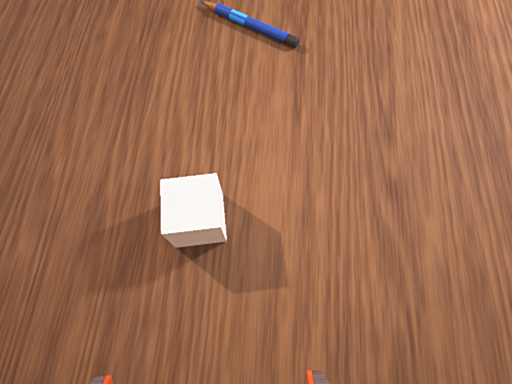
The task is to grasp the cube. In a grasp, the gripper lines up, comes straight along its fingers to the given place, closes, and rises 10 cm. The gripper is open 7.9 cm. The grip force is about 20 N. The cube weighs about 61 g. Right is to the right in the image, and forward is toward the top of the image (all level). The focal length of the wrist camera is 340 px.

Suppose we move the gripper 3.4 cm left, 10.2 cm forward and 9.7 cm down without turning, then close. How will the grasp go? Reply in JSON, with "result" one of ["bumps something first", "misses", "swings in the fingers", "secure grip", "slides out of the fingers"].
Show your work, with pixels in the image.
Open fingertips: (141, 216) and (241, 213)
Their height above the table: 1.0 cm
Way in: clear.
The fingers overlap it by 3.8 cm from their tips.
Width at the pads: 4.0 cm
Once gripped, the pads press on it head-on.
Weight: about 61 g
Center of mass: (195, 212)
The pads can hold that.
Answer: {"result": "secure grip"}

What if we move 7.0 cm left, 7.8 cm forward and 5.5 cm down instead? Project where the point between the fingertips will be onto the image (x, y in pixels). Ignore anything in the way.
(119, 230)
